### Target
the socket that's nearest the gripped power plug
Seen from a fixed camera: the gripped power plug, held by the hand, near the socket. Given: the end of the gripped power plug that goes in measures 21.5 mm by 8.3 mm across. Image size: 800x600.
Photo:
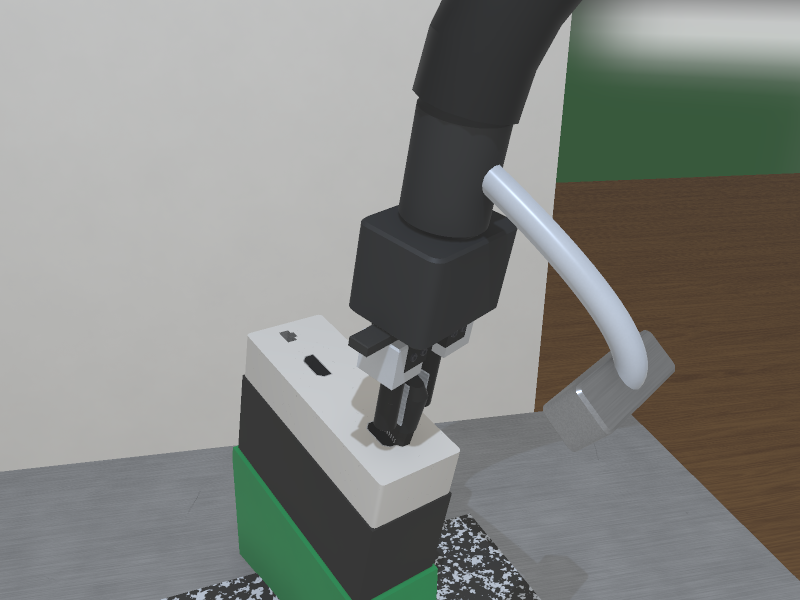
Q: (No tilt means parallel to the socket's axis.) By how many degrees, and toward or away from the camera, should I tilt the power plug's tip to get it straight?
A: 6 degrees, toward the camera.
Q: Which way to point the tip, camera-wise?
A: Toward the camera.
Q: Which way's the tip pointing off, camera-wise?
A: Away from the camera.
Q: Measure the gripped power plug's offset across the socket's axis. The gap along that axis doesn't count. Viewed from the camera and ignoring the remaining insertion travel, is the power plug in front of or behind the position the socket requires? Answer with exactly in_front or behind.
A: behind
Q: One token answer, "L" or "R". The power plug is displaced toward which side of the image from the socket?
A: R
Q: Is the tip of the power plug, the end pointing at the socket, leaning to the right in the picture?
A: No
